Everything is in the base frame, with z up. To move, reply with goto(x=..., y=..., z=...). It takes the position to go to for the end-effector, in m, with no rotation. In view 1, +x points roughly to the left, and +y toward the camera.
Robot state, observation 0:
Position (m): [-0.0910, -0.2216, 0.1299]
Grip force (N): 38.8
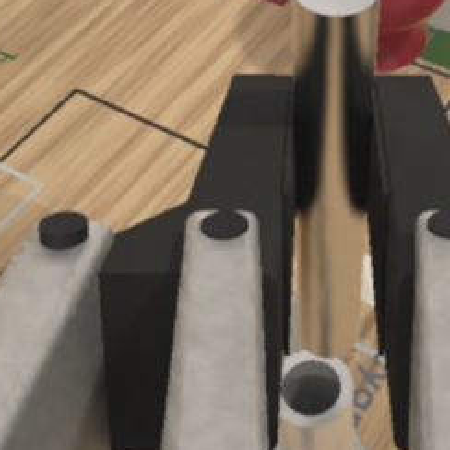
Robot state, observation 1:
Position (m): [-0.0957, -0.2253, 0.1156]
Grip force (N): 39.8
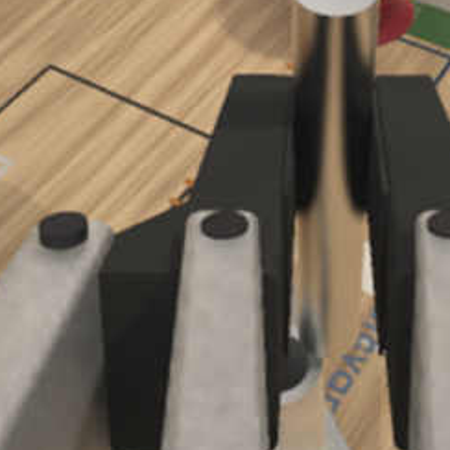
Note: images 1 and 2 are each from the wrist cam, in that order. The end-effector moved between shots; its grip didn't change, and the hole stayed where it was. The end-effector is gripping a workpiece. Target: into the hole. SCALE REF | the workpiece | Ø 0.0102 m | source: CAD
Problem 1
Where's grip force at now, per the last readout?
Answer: 39.8 N
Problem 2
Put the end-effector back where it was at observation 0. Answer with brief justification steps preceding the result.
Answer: Now at [-0.0957, -0.2253, 0.1156]
Move by [0.0047, 0.0037, 0.0143]
x: -0.0957 + 0.0047 = -0.0910
y: -0.2253 + 0.0037 = -0.2216
z: 0.1156 + 0.0143 = 0.1299
Final answer: goto(x=-0.0910, y=-0.2216, z=0.1299)
